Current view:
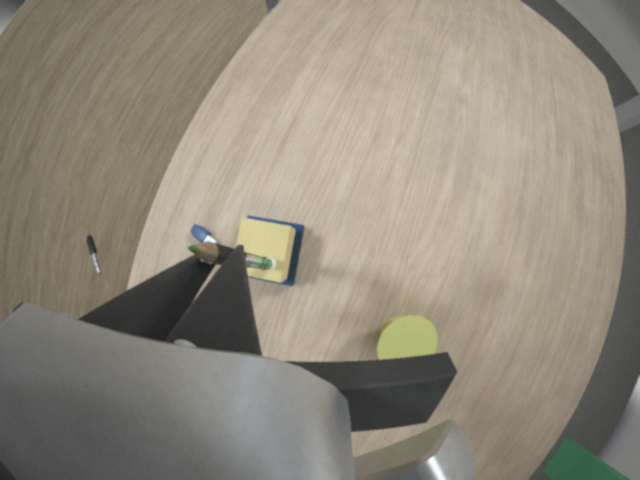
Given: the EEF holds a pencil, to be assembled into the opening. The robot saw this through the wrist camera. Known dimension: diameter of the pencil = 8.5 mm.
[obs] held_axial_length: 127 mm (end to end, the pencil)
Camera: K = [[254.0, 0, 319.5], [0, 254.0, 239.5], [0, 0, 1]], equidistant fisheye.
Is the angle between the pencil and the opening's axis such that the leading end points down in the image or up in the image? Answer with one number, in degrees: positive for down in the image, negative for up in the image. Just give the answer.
+4
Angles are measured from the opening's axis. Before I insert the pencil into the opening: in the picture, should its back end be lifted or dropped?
Dropped
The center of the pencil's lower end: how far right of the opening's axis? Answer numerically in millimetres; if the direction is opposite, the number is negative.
+6.9
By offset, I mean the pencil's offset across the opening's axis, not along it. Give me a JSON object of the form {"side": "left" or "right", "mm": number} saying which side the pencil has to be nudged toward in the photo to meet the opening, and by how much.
{"side": "left", "mm": 6.9}
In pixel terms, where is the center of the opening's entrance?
(264, 263)
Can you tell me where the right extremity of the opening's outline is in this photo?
(270, 263)
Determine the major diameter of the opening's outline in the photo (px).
14 px
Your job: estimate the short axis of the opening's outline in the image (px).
13 px
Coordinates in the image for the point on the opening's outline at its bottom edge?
(264, 270)
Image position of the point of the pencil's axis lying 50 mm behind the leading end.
(254, 261)
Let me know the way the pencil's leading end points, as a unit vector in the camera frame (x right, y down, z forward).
[0.00, 0.13, 0.99]
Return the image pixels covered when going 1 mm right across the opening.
1.2
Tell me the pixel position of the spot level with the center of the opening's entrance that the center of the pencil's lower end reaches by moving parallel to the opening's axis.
(272, 264)
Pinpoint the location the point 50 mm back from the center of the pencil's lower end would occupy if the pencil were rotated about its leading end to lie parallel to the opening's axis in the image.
(253, 267)
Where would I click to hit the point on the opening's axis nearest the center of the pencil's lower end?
(262, 264)
